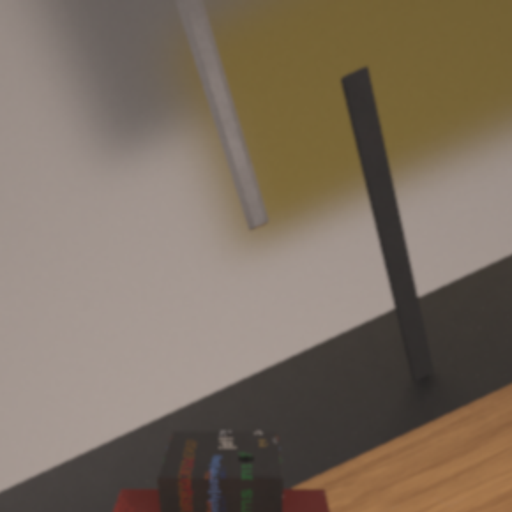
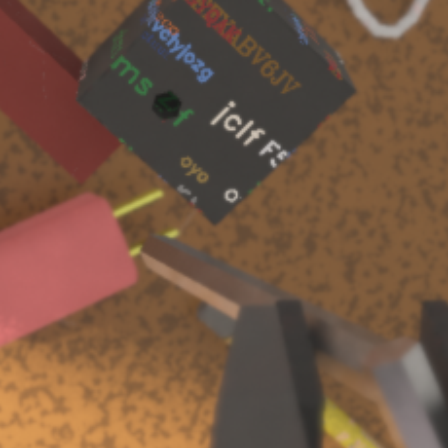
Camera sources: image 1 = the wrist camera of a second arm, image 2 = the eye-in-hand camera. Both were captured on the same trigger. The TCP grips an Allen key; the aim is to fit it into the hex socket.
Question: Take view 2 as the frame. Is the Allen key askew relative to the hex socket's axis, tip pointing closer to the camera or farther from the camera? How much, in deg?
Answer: farther, 15°

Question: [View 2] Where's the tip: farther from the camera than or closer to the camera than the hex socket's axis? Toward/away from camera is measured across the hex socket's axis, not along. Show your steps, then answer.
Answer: View 2: tip at [156, 251], hex socket at [166, 106]
View 1: tip at [259, 226], hex socket at [246, 458]
Let g be the gap along the axis, d the offset away from view 2's camera, and s the offset to the right in view 2
s ≈ -1.7 mm
In view 2 it looks 17.1 mm out along the axis: 0.29 g + 0.96 d + 0.01 s = 17.1
In view 1 it looks 47.6 mm out along the axis: 0.91 g + 0.29 d + 0.3 s = 47.6
Solving: g = 52.2 mm, d = 2.1 mm
Answer: farther

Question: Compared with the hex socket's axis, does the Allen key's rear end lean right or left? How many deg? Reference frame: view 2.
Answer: right, 14°

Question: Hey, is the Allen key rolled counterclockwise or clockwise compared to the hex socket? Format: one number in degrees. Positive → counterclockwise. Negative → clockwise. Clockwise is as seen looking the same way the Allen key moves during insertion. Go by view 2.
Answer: -23

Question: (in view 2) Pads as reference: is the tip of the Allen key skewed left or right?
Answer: left

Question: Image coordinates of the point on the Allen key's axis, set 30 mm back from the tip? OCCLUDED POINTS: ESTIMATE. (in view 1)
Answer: [202, 44]

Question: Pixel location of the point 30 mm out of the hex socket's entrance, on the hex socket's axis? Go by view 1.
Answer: [245, 337]

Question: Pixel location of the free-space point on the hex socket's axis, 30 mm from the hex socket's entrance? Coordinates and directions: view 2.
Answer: [168, 171]

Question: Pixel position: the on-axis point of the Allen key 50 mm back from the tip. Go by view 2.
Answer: [300, 326]

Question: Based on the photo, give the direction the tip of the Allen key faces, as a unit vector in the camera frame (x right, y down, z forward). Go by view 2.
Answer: [-0.23, -0.13, 0.96]

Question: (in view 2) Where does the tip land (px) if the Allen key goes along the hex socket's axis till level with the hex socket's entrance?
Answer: [156, 120]

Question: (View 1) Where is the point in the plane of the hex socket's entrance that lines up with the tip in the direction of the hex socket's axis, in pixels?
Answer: [256, 457]

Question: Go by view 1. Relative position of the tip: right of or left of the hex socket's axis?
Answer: right

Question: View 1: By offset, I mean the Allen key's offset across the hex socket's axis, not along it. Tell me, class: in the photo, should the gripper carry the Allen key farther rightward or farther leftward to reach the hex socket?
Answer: It should carry it farther leftward.

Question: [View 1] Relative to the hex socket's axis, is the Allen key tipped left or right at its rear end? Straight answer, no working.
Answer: left

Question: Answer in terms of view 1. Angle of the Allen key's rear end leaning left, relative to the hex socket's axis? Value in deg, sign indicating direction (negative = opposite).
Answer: 20
